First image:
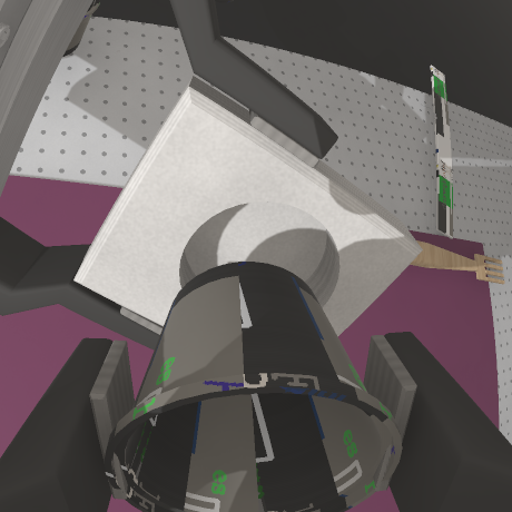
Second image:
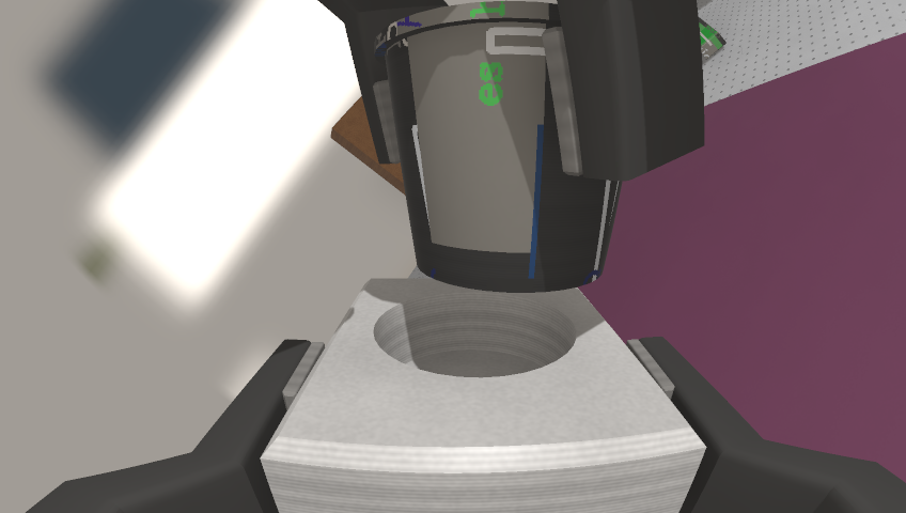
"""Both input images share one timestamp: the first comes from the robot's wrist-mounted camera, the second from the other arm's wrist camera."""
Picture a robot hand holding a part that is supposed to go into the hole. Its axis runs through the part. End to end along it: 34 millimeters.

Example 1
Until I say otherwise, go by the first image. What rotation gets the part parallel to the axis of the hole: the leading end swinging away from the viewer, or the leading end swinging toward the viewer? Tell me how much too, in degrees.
0°

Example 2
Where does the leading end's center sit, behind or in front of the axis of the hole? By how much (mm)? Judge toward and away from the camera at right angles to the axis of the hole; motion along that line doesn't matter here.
behind, 3.5 mm

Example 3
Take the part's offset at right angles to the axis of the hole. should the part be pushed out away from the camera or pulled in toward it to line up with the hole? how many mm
pulled in toward the camera, 3.5 mm
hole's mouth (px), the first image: [260, 275]
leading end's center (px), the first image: [244, 325]
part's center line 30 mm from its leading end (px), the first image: [253, 458]
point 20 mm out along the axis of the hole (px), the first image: [269, 340]
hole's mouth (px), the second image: [475, 325]
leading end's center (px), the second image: [510, 261]
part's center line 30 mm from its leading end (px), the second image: [513, 71]
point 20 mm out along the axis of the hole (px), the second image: [476, 207]
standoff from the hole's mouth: 11.4 mm
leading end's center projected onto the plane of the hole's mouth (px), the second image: [507, 327]
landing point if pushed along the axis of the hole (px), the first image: [242, 291]
